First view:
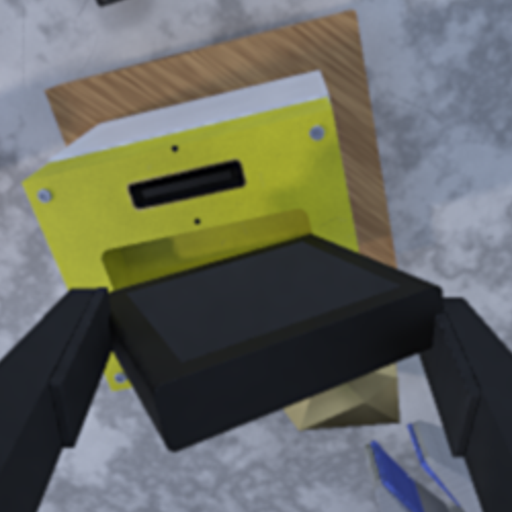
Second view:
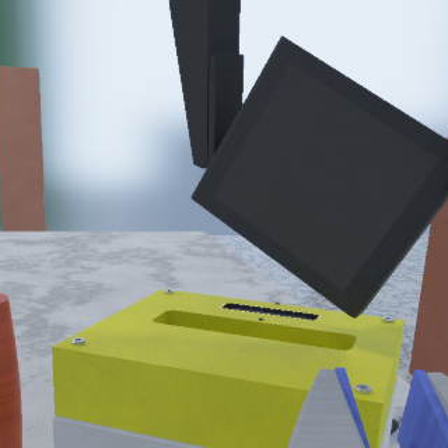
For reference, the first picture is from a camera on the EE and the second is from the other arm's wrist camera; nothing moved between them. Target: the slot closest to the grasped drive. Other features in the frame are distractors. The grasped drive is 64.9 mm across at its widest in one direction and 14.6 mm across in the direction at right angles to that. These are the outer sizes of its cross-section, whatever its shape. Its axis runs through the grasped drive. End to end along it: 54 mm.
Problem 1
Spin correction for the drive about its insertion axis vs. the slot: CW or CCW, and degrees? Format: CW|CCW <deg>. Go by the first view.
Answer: CCW 6
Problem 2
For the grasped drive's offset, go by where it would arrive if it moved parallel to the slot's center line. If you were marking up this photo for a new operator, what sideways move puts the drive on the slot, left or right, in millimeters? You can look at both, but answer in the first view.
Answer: Left, 5 mm
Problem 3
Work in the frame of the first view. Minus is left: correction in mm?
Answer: -5 mm
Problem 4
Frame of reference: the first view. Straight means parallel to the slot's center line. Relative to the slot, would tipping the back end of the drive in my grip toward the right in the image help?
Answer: No
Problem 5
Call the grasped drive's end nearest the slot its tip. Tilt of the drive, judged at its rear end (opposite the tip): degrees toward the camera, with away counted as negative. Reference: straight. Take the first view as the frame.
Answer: 16°
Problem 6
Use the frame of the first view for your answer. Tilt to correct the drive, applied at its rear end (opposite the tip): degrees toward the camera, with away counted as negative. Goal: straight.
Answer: -16°
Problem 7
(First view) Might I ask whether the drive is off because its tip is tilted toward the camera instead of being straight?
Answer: No
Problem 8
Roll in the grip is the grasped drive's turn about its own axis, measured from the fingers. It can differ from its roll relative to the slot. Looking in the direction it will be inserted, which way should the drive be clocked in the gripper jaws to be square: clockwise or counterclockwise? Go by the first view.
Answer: Clockwise
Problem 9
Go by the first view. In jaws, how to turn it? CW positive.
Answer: +10°
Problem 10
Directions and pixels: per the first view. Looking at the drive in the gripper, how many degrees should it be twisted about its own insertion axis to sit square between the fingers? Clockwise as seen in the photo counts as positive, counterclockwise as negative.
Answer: 10°
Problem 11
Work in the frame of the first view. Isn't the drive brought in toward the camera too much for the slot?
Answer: Yes
